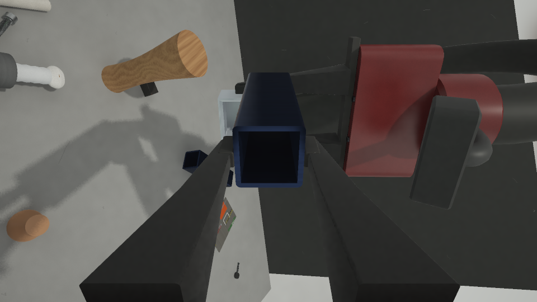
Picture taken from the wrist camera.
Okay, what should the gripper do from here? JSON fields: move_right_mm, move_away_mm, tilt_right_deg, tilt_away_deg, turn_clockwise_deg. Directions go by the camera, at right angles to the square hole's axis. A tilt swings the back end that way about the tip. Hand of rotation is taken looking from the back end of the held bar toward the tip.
{"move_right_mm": -19.4, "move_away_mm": 24.4, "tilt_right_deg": 2, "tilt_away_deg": -1, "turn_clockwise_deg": 0}
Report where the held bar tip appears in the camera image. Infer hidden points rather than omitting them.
x=269, y=92
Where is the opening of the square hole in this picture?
x=243, y=121
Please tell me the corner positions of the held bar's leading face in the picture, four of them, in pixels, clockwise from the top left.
x=248, y=72, x=289, y=72, x=288, y=111, x=249, y=111
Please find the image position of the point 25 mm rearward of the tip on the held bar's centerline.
x=269, y=103
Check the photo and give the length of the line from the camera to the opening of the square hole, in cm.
22.5 cm
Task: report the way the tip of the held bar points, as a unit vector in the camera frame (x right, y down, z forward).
[0.00, -0.46, 0.89]
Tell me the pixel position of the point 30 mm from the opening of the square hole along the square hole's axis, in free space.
x=241, y=136
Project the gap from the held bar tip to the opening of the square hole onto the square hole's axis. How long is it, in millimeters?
3 mm
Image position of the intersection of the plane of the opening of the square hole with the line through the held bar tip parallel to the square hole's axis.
x=268, y=91
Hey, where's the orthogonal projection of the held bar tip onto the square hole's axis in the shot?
x=243, y=122
